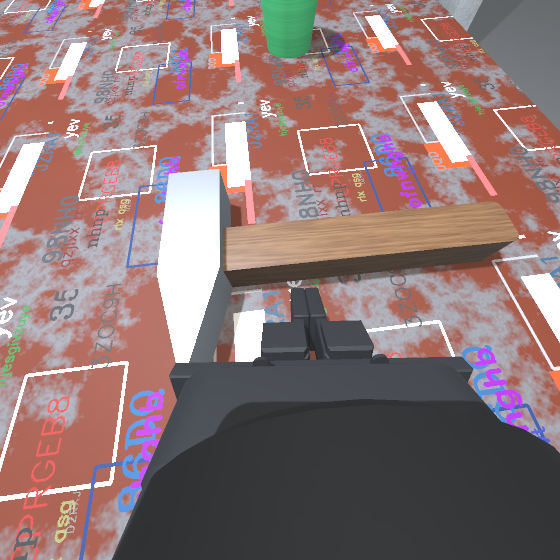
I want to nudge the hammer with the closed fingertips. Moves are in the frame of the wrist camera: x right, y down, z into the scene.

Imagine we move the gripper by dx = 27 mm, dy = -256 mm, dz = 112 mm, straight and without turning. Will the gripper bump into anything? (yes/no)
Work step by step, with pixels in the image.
Path of the gripper's tip: [304, 303] to [319, 29]
Height above the table: 25 mm to 25 mm
After 25 mm, a finger hits the hammer at [295, 263].
Answer: yes
